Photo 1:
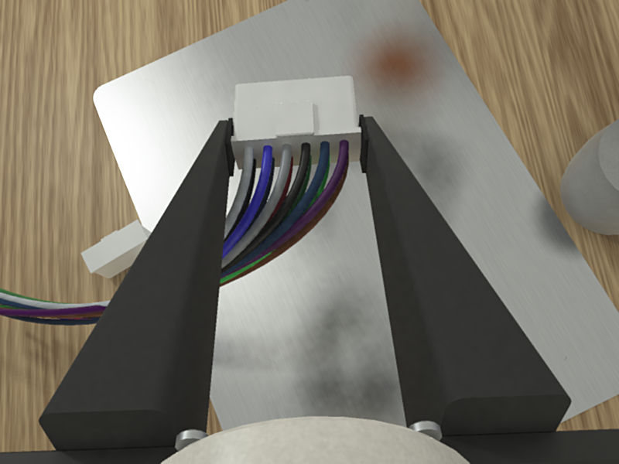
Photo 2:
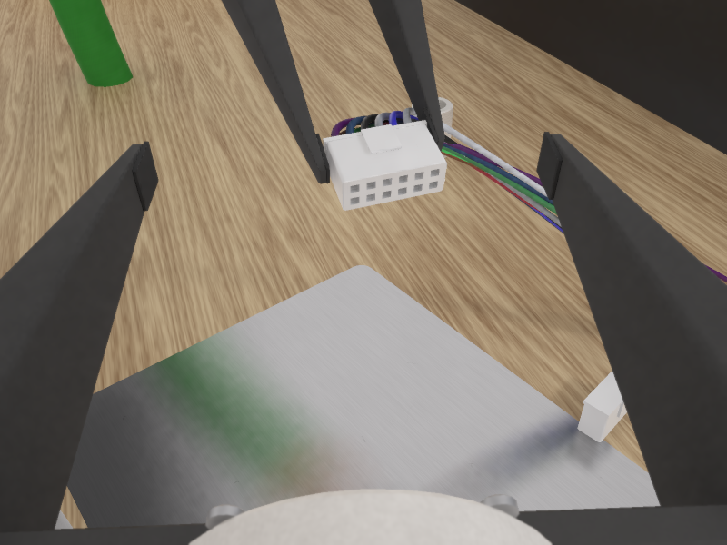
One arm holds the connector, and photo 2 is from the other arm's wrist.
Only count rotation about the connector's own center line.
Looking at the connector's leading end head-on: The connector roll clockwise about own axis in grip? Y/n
yes
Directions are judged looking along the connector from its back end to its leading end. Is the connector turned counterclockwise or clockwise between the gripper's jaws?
counterclockwise
